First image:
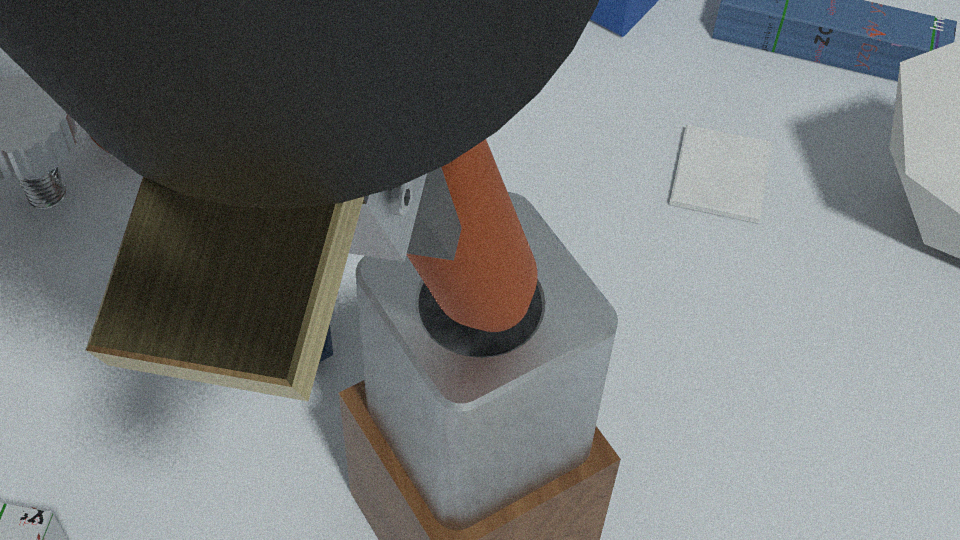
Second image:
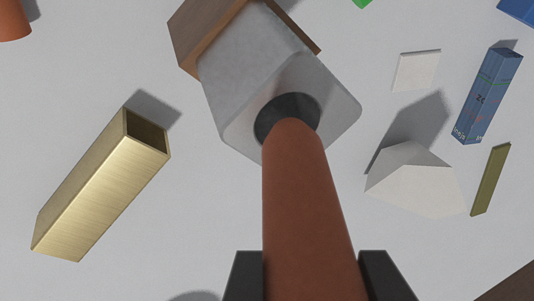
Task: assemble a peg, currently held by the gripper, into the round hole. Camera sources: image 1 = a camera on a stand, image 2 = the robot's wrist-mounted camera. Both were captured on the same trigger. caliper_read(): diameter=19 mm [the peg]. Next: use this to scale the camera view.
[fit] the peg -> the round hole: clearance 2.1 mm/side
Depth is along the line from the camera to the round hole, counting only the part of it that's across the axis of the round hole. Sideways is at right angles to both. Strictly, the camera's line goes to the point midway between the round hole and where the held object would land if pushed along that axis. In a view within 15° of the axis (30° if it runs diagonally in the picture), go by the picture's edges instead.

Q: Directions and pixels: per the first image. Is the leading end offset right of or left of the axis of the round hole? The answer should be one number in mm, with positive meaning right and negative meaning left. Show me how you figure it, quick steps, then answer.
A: Leading end at (495, 299), round hole at (480, 301)
Gap along the axis ≈ 2.2 mm
Pushed straight in, it lands at (495, 305)
Its miss has a component of 15.3 px right
Scale that way ≈ 5.35 px/mm
Offset = 15.3 / 5.35 = 2.9 mm
Answer: 2.9
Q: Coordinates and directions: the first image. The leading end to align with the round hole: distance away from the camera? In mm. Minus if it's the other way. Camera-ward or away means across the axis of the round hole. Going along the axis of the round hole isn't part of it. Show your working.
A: The first image: leading end at (495, 299), round hole at (480, 301)
The second image: leading end at (289, 135), round hole at (288, 124)
Let g be the gap along the axis, d the offset away from the first image's camera, and s the offset to the right in the first image
s ≈ 2.9 mm
In the first image it looks 0.7 mm out along the axis: 0.55 g + 0.83 d - 0.01 s = 0.7
In the second image it looks -1.5 mm across the axis (right is positive): 0.95 d - 0.31 s = -1.5
Solving: g = 2.3 mm, d = -0.6 mm
Answer: 0.6
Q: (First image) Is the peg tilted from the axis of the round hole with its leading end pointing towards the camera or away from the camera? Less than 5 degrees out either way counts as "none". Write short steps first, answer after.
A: Leading end at (495, 299)
30 mm back along its center line: (464, 237)
If it were straight, that would be at (502, 199)
The difference has a component of 35.0 px towards the camera
At about 4.82 px/mm, that's 35.0 / 4.82 = 7.3 mm
Its tail end leans asin(7.3 / 30) = 14° that way, so its leading end points away from the camera
Answer: away
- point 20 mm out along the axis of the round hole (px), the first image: (483, 238)
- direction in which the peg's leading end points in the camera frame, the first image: [0.19, 0.36, 0.92]
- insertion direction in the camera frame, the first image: [-0.03, 0.57, 0.82]
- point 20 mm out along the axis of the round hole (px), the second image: (311, 161)
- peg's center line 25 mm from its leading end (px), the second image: (296, 176)
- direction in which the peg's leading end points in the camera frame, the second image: [-0.02, -0.49, 0.87]
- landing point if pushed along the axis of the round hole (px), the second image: (287, 131)
